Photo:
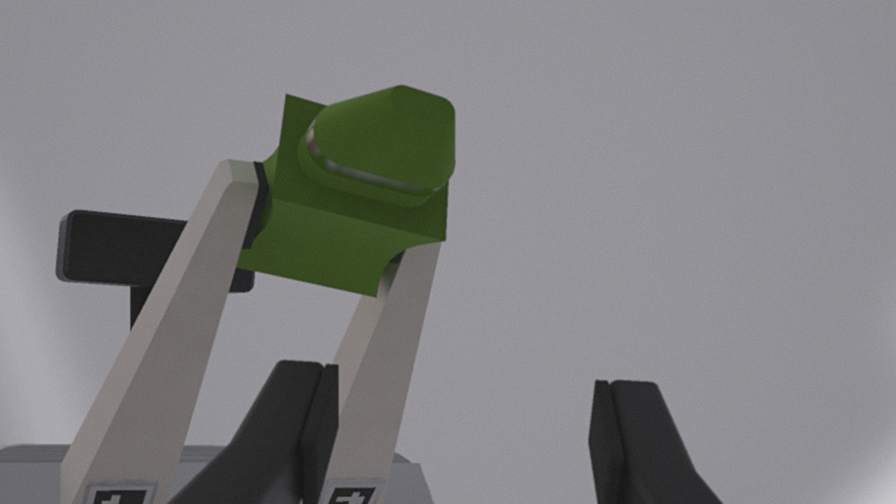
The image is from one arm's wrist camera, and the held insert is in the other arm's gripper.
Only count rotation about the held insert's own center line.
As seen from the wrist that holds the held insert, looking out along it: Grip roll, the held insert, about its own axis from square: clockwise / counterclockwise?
counterclockwise
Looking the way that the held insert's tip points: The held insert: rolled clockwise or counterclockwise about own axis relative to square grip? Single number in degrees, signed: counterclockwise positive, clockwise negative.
8
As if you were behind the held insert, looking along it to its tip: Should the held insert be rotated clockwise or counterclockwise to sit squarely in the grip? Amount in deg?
8° clockwise
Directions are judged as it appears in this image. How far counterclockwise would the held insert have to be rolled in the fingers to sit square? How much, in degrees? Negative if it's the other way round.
8
